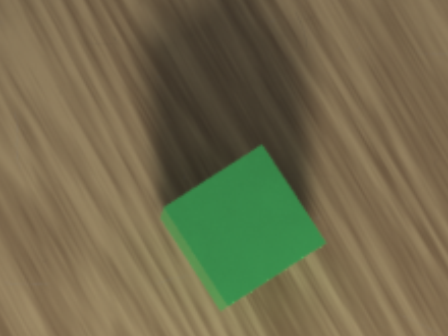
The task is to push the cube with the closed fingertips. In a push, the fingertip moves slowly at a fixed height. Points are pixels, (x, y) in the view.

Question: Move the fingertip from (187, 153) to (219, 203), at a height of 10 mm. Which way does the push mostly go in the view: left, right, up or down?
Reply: down

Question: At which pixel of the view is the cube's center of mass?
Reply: (240, 230)

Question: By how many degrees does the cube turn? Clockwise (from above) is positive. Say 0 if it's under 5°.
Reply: 0
